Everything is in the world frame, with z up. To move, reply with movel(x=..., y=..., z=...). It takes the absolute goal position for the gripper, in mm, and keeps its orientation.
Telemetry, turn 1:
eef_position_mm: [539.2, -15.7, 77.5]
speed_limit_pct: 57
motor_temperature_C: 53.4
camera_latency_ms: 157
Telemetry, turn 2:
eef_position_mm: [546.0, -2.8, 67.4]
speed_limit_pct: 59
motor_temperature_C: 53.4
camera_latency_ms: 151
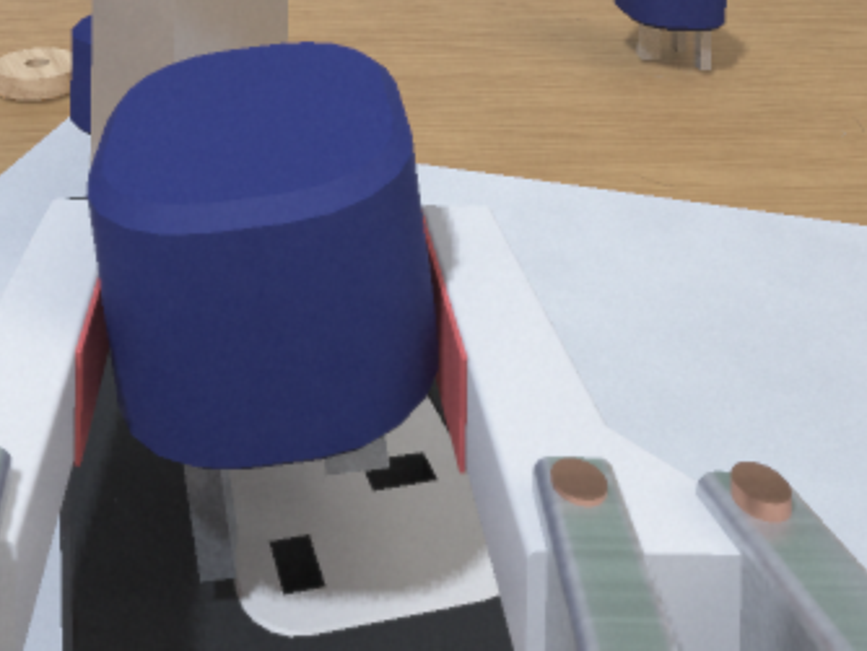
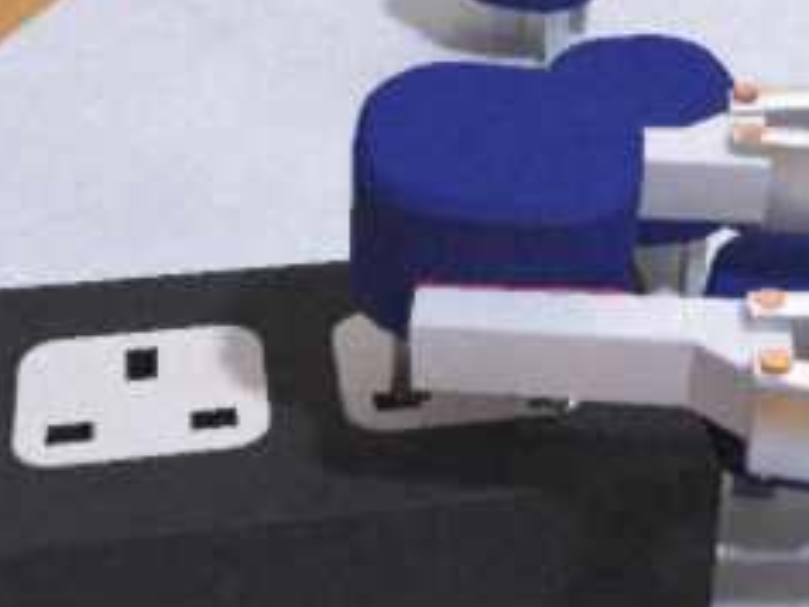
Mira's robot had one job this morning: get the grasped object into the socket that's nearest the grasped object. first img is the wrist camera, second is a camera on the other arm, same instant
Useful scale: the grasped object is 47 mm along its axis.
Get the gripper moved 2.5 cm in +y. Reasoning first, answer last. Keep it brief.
Now at [546.0, -2.8, 67.4]
Move by [0.0, 25.0, 0.0]
x: 546.0 + 0.0 = 546.0
y: -2.8 + 25.0 = 22.2
z: 67.4 + 0.0 = 67.4
Answer: movel(x=546.0, y=22.2, z=67.4)

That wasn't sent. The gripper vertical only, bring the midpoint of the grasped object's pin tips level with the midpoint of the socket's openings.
movel(x=546.0, y=-2.8, z=62.0)

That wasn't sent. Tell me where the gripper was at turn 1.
[539.2, -15.7, 77.5]
